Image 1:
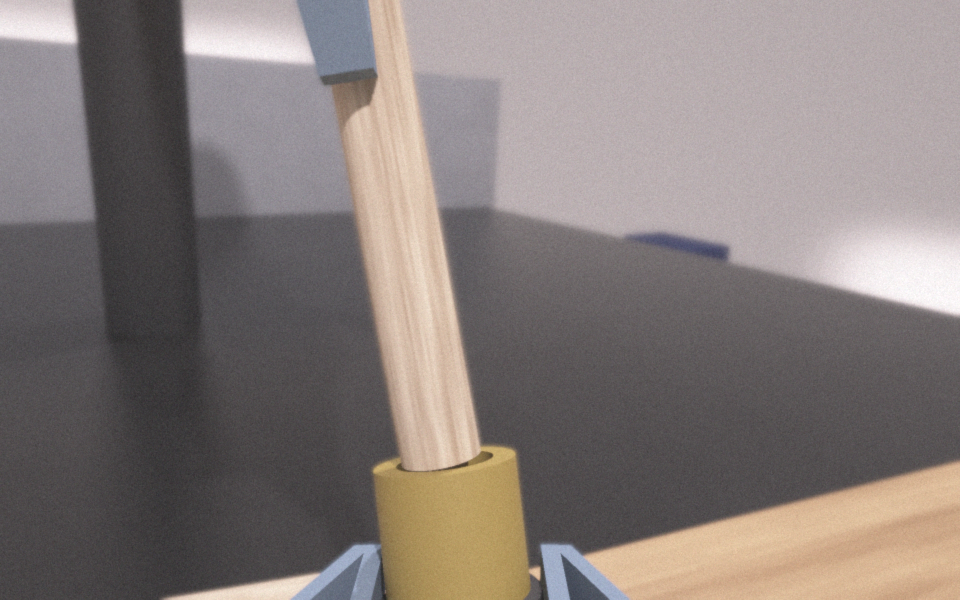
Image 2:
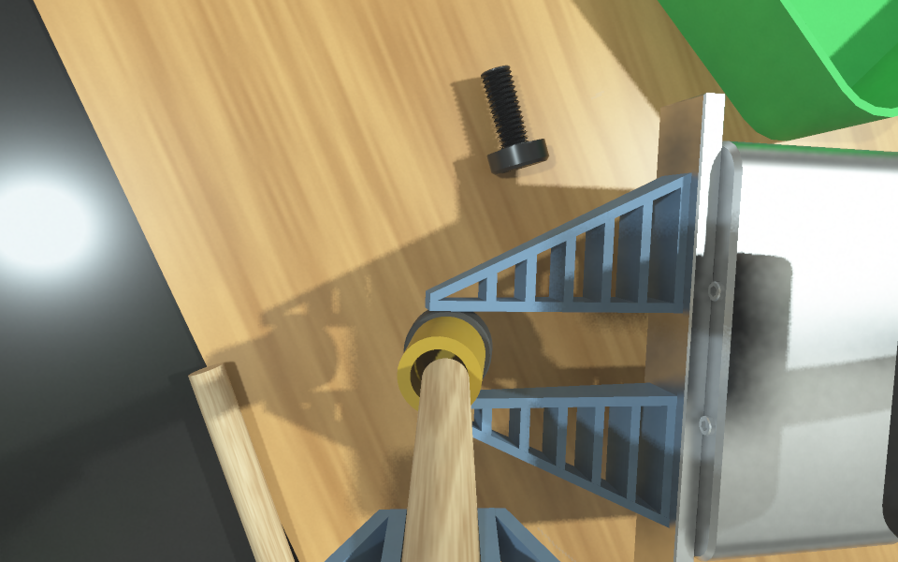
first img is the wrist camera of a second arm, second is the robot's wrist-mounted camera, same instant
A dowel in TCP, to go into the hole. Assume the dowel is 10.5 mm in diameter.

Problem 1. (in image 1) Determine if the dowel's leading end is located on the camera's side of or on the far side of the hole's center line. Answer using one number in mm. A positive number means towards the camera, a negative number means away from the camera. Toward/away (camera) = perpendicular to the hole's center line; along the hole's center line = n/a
1.4

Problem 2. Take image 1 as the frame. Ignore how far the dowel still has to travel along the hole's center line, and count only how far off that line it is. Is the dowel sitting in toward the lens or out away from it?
in

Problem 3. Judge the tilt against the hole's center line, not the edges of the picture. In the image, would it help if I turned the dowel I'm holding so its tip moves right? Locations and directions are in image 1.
No

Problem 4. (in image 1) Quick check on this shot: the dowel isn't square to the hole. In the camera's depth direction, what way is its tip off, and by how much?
Away from the camera, 5°

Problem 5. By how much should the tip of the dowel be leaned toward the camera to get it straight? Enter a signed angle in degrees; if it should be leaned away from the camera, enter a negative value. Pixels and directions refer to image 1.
5°
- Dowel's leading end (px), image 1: (441, 457)
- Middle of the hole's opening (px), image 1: (444, 460)
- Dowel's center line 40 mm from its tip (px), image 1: (385, 152)
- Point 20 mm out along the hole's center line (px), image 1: (428, 310)
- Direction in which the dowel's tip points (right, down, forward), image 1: [0.17, 0.98, 0.05]
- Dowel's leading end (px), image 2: (445, 380)
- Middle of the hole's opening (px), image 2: (439, 377)
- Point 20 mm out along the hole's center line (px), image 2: (427, 413)
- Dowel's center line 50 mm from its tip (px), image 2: (442, 523)
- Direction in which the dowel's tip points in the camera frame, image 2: [0.00, -0.26, 0.96]
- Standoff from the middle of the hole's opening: 0.8 mm
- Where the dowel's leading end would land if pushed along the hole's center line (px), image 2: (445, 379)
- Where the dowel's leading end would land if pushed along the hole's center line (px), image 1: (441, 463)
